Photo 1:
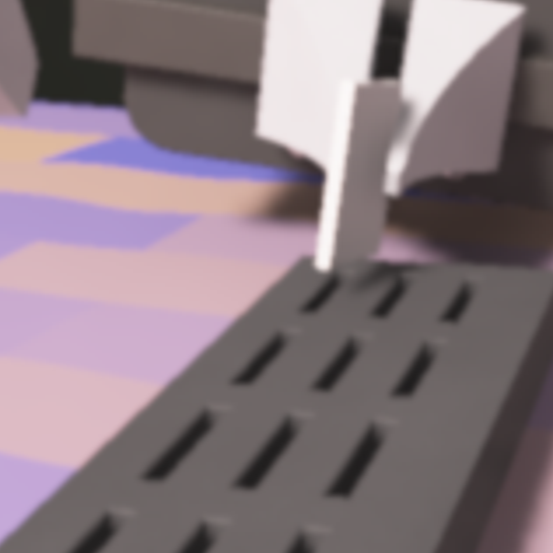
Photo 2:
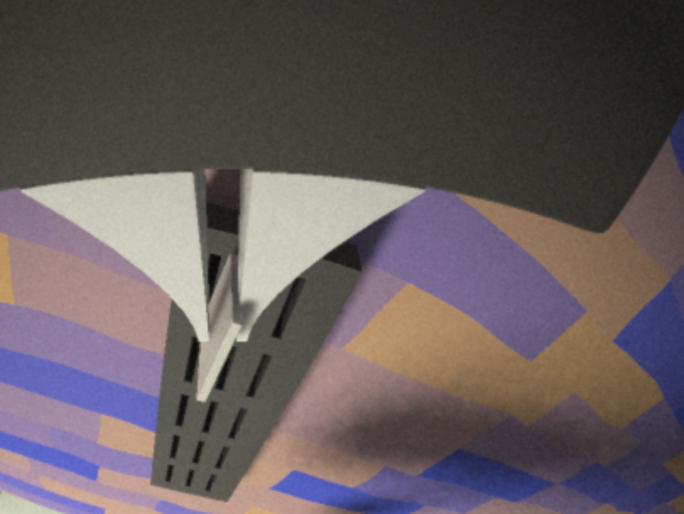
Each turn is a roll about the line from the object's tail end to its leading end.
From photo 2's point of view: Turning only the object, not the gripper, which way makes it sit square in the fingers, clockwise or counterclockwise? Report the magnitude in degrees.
20° counterclockwise

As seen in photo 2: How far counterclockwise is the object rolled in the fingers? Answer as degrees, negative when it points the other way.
-20
